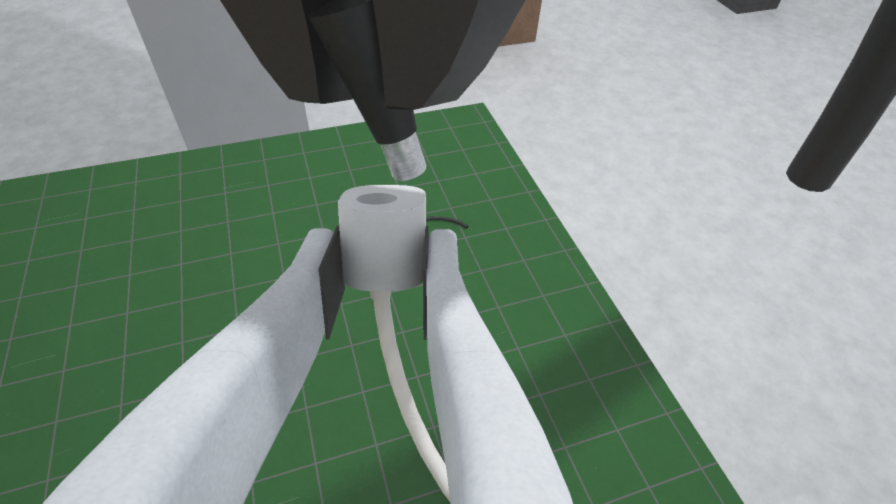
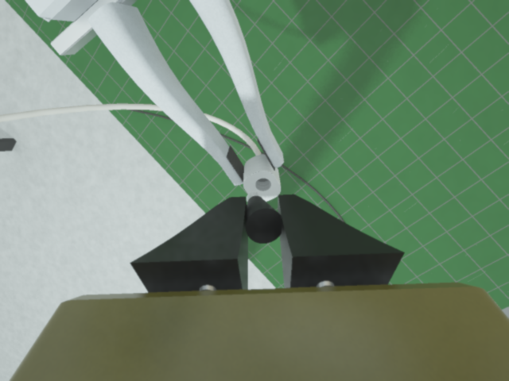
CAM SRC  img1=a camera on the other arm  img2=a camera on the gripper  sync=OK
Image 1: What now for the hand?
Tilt the held fitting's tail end 17.4 deg right and 12.8 deg to the far side, pivoting on its tip. Shift the held fitting 8 mm left and 1 mm to the near side. Then guide it straight in.

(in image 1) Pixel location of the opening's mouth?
[376, 198]

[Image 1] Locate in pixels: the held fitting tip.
[409, 171]

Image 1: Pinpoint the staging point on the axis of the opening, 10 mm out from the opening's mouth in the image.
[375, 155]

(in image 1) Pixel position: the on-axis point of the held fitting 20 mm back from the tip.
[380, 88]

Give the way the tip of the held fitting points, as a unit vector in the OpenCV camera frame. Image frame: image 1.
[0.27, 0.78, 0.57]

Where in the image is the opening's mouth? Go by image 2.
[263, 184]

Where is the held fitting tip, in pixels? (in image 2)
[253, 198]

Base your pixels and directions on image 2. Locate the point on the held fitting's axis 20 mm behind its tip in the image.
[258, 211]

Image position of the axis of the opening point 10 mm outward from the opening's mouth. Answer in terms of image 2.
[263, 195]

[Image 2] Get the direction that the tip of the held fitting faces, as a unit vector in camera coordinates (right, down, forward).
[-0.13, -0.29, 0.95]

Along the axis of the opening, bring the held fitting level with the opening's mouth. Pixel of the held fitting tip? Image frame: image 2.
[253, 191]

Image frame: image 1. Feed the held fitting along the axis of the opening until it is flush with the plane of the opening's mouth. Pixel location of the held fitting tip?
[410, 196]

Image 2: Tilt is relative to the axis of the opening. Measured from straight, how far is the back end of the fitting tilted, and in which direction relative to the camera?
19.9°, toward the camera

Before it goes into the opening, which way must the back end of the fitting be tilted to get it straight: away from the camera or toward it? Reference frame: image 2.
The back end must be tilted 19.9° away from the camera.
